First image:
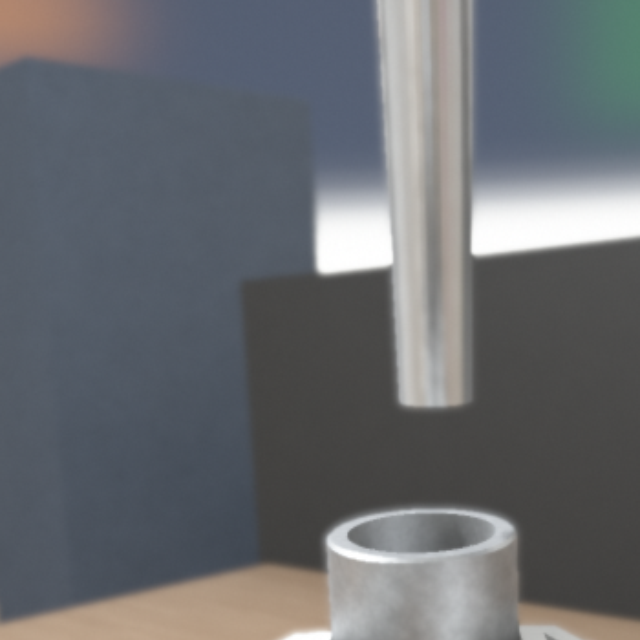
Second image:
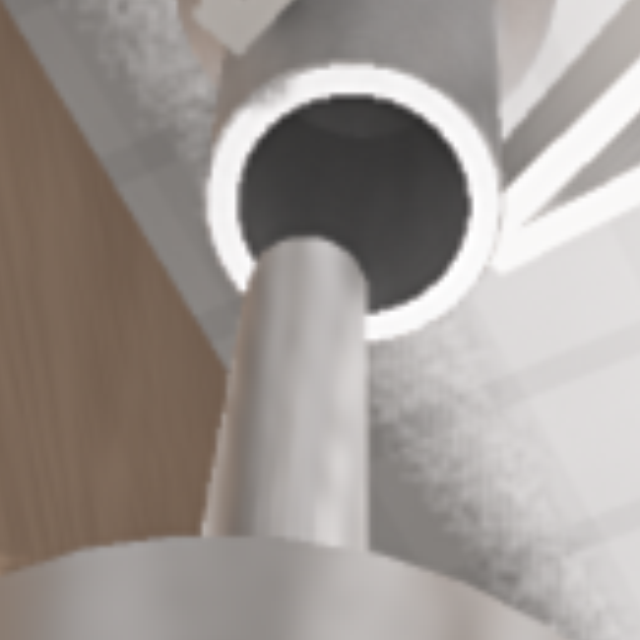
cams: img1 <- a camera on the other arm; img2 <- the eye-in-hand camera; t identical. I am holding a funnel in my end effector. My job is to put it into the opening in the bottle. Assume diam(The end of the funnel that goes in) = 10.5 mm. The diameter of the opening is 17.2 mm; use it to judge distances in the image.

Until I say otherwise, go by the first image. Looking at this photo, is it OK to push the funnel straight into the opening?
Yes. It's lined up and straight, so slide it straight in.
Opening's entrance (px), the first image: [421, 531]
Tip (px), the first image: [436, 401]
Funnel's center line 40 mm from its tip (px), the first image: [425, 32]
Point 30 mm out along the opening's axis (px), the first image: [412, 267]
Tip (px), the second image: [306, 295]
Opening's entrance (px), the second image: [353, 206]
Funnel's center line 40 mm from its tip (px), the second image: [280, 583]
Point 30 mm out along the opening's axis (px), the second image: [344, 392]
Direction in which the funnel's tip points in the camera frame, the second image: [0.00, -0.59, 0.81]
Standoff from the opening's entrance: 14.8 mm
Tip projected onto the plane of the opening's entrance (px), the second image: [313, 208]
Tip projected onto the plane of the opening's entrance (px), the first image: [440, 526]
